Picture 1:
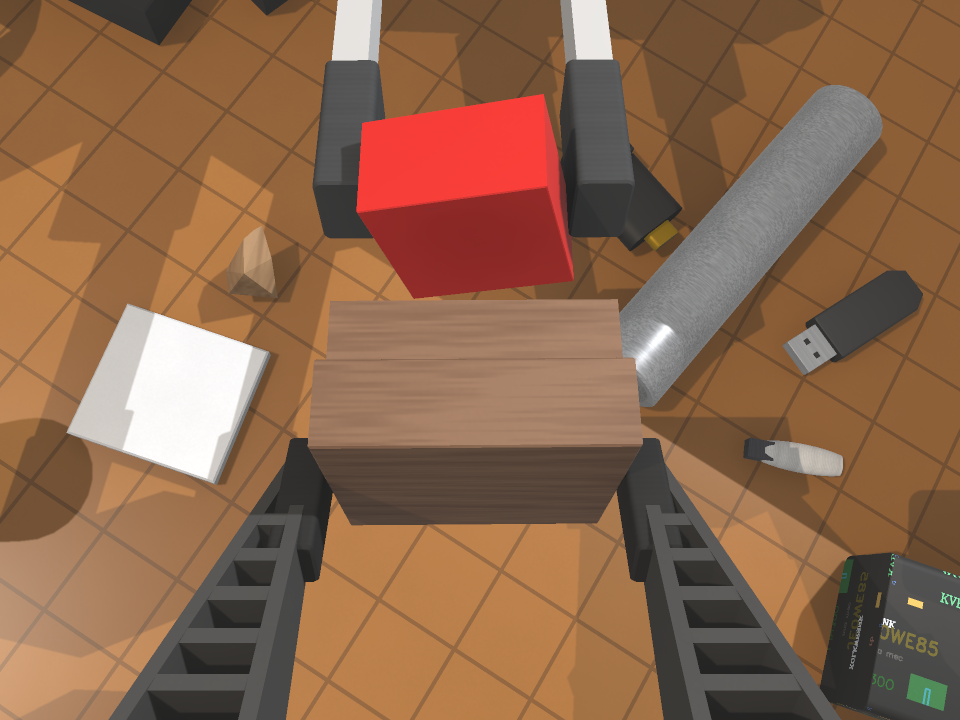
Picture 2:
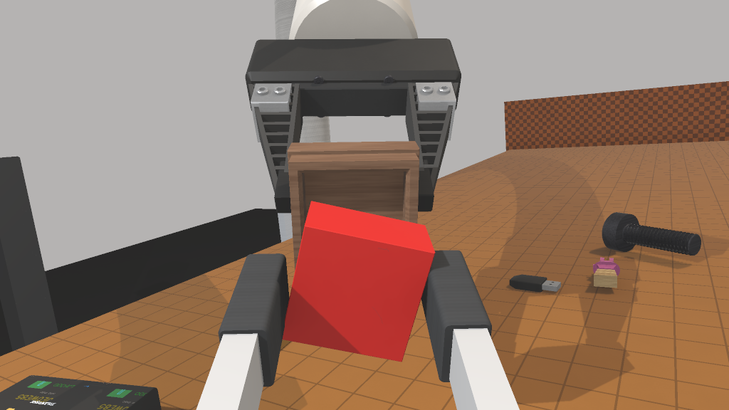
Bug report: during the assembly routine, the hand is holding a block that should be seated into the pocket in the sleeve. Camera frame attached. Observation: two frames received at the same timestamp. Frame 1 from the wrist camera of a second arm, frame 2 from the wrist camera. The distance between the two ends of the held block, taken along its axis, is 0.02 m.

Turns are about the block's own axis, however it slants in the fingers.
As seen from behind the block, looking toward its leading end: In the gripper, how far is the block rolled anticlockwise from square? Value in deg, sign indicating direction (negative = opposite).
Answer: -14

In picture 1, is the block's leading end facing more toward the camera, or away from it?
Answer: toward
